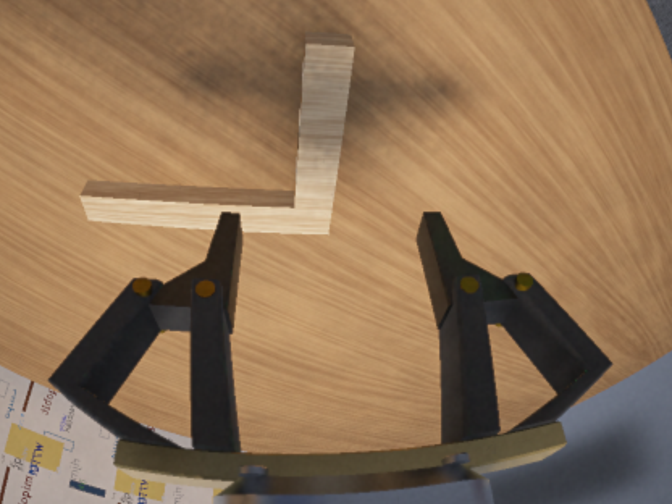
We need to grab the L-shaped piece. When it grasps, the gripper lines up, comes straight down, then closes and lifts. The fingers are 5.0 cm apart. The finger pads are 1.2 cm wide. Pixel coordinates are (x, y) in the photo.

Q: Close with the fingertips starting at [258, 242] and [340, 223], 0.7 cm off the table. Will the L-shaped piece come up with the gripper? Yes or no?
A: No
